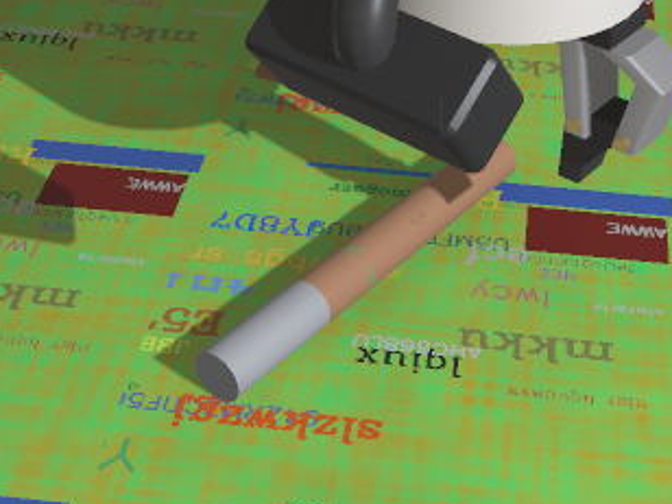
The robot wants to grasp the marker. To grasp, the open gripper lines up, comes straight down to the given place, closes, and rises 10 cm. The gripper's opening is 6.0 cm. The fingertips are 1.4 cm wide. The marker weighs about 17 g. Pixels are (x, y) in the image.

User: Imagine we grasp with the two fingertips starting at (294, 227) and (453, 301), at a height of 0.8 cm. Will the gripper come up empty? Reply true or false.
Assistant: false
